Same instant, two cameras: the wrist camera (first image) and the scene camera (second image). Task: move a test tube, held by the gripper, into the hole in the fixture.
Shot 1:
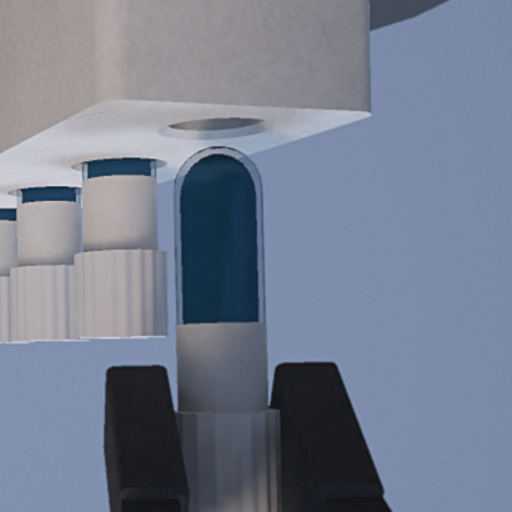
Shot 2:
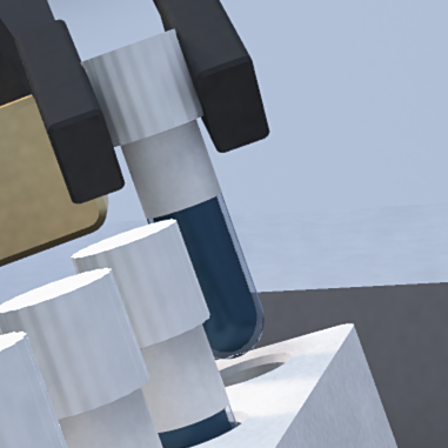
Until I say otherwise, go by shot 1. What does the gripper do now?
It's lined up and straight, so guide it straight in.
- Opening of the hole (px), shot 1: (215, 129)
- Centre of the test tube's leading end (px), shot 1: (216, 147)
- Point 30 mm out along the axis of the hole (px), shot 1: (220, 403)
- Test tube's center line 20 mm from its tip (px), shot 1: (220, 330)
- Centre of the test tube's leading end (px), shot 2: (237, 356)
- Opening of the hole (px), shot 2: (242, 371)
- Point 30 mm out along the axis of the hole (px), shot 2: (158, 137)
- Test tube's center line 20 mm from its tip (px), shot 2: (182, 200)
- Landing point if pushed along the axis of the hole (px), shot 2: (242, 371)
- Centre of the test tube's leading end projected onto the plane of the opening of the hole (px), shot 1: (216, 129)
